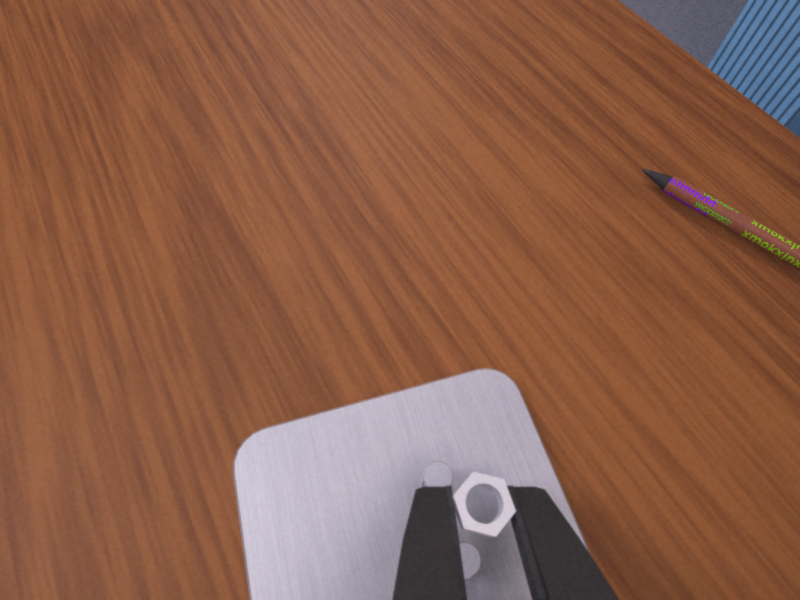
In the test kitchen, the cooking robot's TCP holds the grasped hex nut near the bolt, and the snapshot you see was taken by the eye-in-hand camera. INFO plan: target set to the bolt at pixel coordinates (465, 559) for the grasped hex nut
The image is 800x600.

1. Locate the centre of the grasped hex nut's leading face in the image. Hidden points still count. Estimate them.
(480,505)
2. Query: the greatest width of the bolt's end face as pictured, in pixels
36 px
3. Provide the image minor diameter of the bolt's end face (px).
31 px
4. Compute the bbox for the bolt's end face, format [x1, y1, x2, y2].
[449, 542, 481, 577]
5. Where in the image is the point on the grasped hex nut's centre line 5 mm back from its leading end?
(483,503)
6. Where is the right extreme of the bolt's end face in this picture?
(481,559)
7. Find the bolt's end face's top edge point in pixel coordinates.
(464,541)
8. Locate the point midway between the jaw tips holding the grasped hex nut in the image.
(478,493)
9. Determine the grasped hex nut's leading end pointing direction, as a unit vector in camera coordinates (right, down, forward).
[0.00, 0.44, 0.90]
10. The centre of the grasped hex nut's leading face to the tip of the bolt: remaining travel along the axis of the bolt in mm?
Can't tell exactly when looking along the axis: about 0 to 9 mm. A side view would help.
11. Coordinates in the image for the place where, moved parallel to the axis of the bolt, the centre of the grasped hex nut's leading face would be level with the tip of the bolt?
(478,507)
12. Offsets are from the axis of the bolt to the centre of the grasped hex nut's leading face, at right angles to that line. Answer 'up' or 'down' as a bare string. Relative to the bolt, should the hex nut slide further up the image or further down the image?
down
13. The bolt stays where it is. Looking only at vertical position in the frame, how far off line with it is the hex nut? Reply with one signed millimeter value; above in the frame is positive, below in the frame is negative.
+12 mm
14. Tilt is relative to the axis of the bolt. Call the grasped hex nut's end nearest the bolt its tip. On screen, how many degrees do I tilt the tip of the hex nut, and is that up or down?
4°, down
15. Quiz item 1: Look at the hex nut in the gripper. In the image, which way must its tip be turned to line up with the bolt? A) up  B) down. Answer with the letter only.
B
